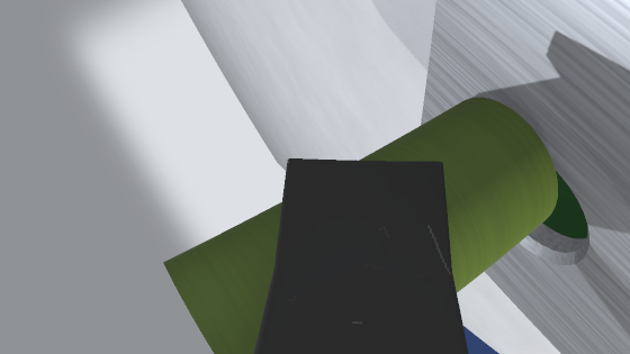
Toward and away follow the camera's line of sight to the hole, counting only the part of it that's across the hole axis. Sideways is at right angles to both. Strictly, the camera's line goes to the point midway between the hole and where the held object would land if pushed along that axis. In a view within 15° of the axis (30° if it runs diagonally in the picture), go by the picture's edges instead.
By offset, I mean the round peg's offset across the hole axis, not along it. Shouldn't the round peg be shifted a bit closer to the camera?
No

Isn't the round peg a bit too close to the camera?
Yes

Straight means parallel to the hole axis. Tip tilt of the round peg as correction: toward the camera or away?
As correction, the tip should be tilted 7° toward the camera.

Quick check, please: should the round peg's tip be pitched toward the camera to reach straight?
Yes

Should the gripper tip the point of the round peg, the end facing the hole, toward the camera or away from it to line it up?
Toward the camera

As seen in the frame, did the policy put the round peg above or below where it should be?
Above

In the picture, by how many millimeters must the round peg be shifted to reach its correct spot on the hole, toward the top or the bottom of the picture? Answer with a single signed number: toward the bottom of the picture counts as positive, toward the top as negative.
+10.3 mm
